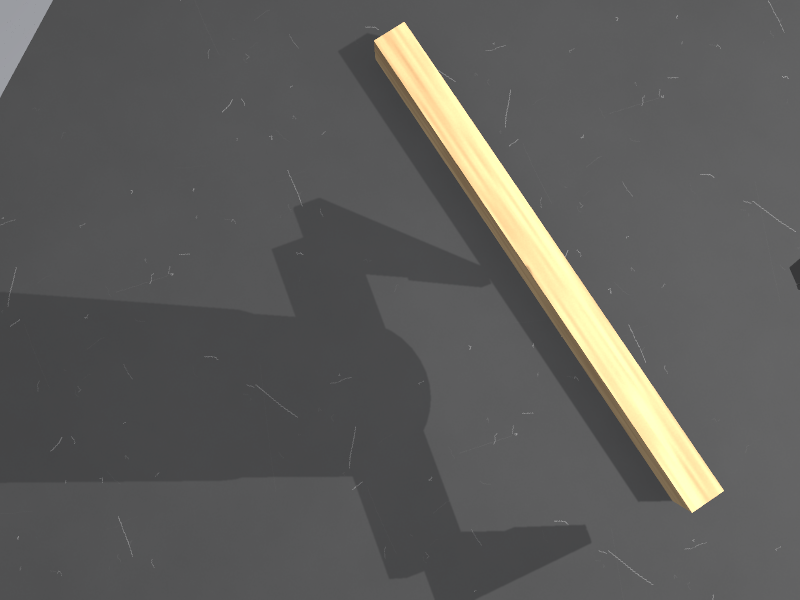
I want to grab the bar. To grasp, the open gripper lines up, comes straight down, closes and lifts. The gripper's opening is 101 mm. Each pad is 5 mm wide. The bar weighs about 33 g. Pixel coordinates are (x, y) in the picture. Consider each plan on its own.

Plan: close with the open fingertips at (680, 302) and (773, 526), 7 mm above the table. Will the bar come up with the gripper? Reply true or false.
false

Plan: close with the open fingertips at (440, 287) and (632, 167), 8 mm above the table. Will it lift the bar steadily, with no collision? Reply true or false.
true

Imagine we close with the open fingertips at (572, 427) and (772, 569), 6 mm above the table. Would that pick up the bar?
No.
